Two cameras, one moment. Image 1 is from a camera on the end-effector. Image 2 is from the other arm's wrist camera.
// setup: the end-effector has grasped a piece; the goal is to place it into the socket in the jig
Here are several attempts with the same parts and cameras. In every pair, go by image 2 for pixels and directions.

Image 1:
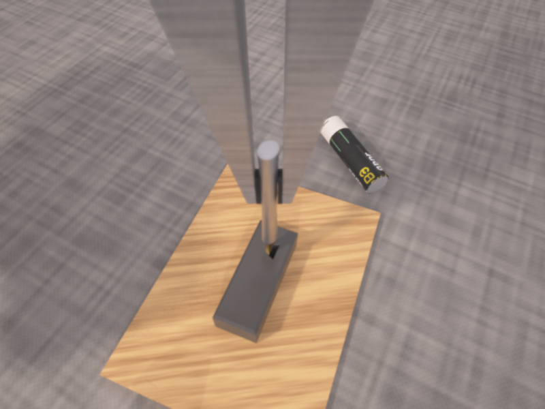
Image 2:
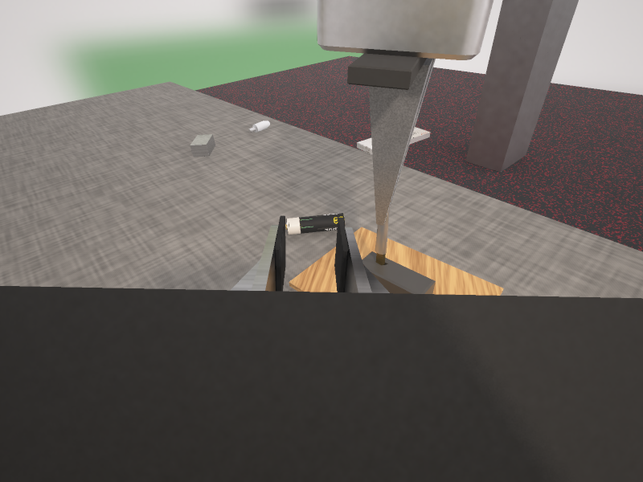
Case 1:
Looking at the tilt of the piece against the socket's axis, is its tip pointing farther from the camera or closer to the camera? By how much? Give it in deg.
Farther, 1°
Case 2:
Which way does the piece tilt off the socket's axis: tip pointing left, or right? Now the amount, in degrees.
0°
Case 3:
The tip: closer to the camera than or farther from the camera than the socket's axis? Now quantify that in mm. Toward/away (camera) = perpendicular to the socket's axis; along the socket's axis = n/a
Closer, 1.4 mm
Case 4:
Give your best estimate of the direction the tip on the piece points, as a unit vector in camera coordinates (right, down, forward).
[0.05, 0.77, 0.64]

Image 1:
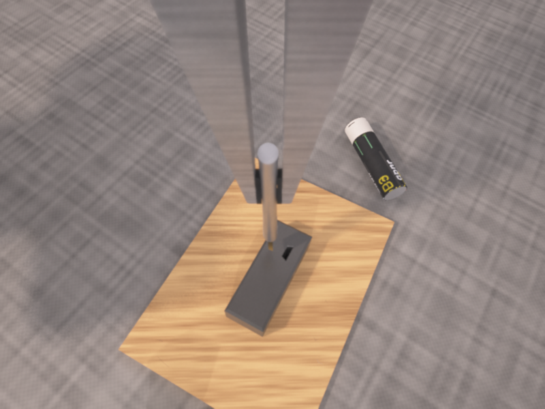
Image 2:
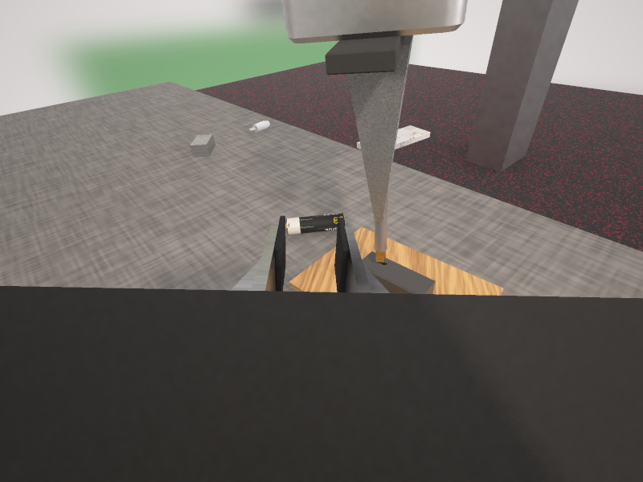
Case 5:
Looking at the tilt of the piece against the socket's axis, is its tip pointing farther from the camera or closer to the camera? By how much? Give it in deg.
Farther, 3°
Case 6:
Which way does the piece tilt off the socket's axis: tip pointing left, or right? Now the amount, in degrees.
Right, 3°
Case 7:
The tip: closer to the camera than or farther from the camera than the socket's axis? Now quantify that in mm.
Closer, 8.0 mm
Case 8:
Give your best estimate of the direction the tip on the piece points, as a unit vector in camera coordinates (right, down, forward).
[0.11, 0.76, 0.64]

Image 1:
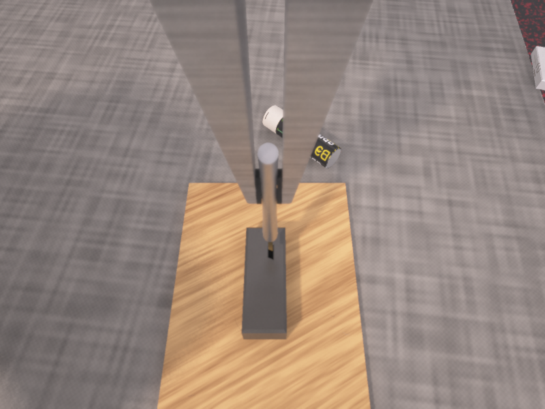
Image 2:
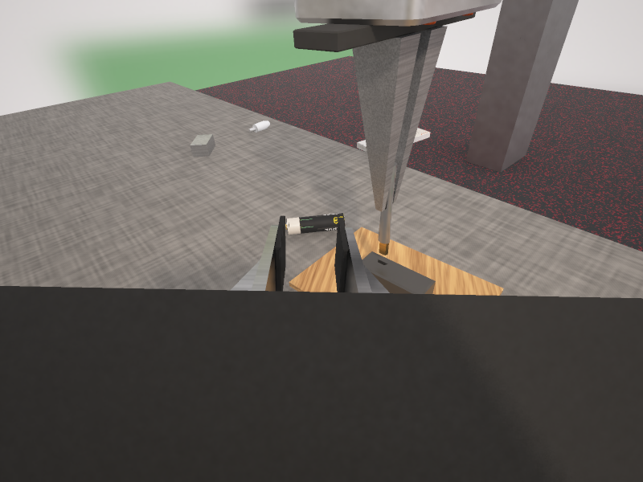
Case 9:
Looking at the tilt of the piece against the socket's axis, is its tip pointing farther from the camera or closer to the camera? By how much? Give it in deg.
0°
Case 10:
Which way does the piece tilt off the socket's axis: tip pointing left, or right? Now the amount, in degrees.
0°
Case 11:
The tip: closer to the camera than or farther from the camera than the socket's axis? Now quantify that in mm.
0.0 mm
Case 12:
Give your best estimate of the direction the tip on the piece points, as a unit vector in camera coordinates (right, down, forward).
[0.05, 0.78, 0.62]

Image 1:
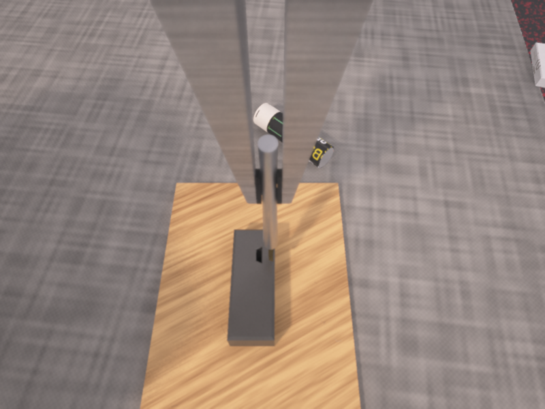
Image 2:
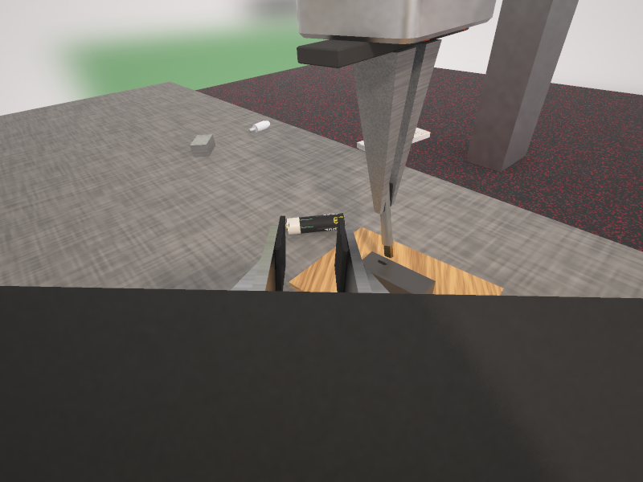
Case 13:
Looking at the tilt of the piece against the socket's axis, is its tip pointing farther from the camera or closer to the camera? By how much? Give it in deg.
Closer, 4°
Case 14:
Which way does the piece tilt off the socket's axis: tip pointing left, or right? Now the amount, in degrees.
Right, 8°
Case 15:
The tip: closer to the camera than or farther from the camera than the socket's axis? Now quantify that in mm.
Farther, 4.0 mm
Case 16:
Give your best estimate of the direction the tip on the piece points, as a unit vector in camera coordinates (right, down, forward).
[0.16, 0.83, 0.54]
